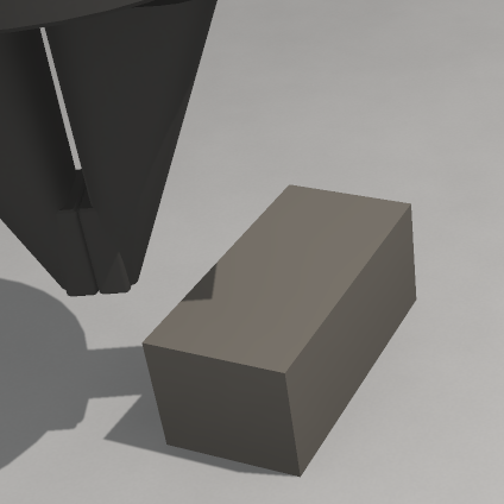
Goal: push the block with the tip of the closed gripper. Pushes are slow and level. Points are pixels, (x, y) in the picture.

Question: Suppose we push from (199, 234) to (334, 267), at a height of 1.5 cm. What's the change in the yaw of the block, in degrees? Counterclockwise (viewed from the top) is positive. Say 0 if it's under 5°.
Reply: -38
